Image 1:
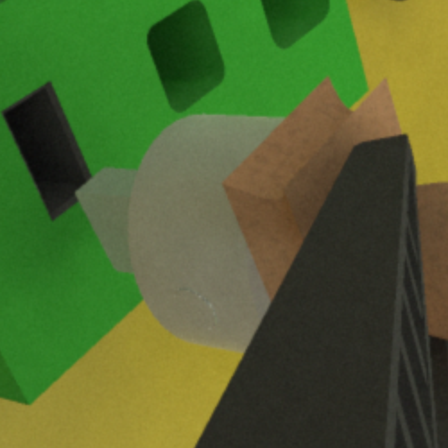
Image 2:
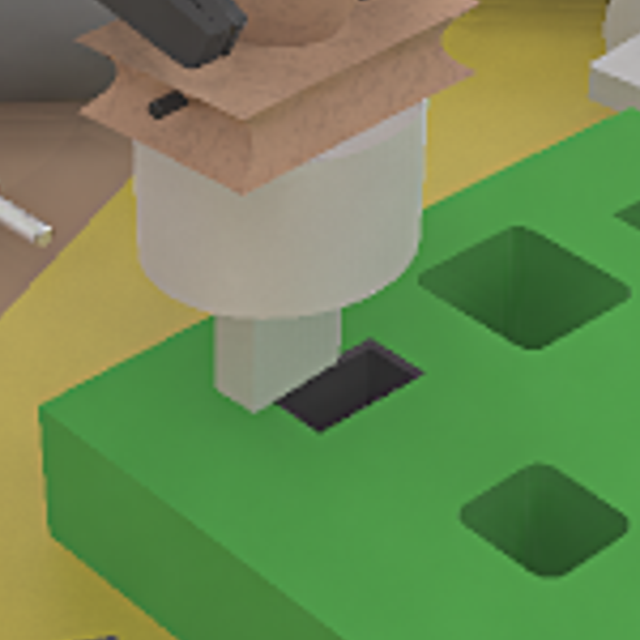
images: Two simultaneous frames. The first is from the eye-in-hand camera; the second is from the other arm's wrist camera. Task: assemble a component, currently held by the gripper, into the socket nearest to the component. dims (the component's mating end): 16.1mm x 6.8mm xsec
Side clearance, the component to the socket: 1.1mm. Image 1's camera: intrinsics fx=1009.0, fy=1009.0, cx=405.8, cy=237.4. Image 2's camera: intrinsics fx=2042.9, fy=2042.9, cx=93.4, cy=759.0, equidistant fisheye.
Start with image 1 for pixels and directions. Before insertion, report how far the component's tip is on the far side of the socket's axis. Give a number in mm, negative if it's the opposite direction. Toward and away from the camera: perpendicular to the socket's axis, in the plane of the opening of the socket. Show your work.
Image 1: tip at (107, 219), socket at (51, 151)
Image 2: tip at (278, 376), socket at (345, 384)
Let g be the gap along the axis, d the offset away from image 1's camera, and s the offset downward in image 1
s ≈ 10.1 mm
In image 1 it looks 9.2 mm out along the axis: 0.65 g + 0.76 d - 0.03 s = 9.2
In image 2 it looks 0.6 mm out along the axis: 0.79 g - 0.6 d - 0.11 s = 0.6
Solving: g = 7.1 mm, d = 6.5 mm
Answer: 6.5

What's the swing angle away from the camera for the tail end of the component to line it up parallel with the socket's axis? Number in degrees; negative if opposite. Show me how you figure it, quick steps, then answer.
If it were straight, the component would be seen about 44° from end-on
It's seen about 44° from end-on
Its tail end leans 44 - 44 = 0°
Answer: 0

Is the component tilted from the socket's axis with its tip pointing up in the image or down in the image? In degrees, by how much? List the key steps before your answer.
Tip at (107, 219)
50 mm back along its center line: (365, 250)
If it were straight, that would be at (365, 250)
The difference has a component of 0.0 px down in the image
At about 7.21 px/mm, that's 0.0 / 7.21 = 0.0 mm
Its tail end leans asin(0.0 / 50) = 0° that way
Answer: 0 degrees

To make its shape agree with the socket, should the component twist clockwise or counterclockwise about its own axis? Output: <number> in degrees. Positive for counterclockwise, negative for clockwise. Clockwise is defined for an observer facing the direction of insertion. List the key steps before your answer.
Across its tip, its midline runs from (88, 181) to (126, 255)
Matched to the socket, that would run from (90, 179) to (124, 257)
So it's rolled about 4° counterclockwise
Answer: -4
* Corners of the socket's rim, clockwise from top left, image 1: (6, 114), (48, 87), (91, 185), (53, 214)
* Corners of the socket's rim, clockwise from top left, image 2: (272, 396), (370, 342), (417, 373), (319, 428)
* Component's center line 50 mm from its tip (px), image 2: (281, 33)
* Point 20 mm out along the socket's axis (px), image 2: (350, 261)
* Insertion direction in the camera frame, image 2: [0.05, 0.67, 0.75]
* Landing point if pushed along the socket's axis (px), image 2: (277, 419)
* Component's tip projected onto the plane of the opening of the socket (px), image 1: (77, 215)
